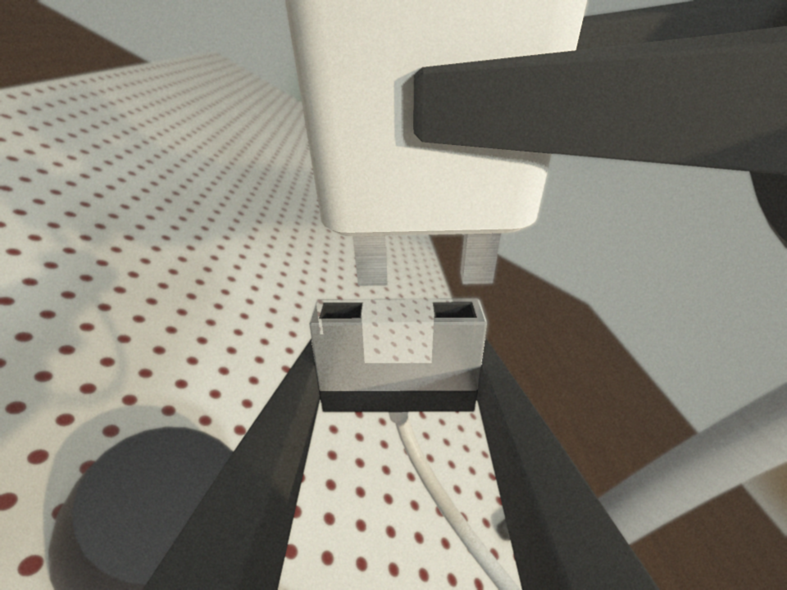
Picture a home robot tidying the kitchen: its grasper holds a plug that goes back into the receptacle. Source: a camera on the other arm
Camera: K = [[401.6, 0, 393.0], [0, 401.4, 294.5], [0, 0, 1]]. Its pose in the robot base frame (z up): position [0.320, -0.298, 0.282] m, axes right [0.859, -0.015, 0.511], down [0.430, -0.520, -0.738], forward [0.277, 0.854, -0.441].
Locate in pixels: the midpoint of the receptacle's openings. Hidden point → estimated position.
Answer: (397, 309)

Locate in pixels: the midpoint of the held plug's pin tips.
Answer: (424, 280)

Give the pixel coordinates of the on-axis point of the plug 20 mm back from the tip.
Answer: (426, 194)

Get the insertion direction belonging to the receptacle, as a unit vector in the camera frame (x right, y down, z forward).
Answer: [0.01, 0.85, 0.52]

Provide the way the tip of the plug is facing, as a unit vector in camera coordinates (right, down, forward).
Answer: [0.03, 0.76, 0.65]

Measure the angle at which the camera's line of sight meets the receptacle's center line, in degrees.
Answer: 56°

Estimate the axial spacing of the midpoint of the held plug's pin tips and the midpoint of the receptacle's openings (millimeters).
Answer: 1.1 mm

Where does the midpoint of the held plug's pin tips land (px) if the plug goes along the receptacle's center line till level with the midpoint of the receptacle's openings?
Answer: (424, 285)

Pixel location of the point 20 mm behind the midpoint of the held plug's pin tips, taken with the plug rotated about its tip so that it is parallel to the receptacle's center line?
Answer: (427, 188)

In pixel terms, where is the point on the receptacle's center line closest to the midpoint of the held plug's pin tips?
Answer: (397, 305)

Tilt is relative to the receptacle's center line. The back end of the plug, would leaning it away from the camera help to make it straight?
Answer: Yes

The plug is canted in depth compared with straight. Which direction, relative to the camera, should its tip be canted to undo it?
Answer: Toward the camera

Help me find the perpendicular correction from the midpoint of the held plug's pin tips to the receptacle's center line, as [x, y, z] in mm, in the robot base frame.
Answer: [-5.1, -9.5, -3.1]

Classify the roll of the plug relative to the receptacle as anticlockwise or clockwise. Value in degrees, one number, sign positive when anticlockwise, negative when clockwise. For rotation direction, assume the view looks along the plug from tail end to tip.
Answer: 0

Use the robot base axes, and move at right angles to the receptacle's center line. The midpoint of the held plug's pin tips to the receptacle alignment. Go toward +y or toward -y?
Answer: -y

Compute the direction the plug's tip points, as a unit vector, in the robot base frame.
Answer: [0.53, 0.15, -0.83]

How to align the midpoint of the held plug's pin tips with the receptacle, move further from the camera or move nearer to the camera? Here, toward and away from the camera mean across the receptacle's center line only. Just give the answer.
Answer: nearer

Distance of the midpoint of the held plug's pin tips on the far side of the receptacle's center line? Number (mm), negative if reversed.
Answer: 9.9
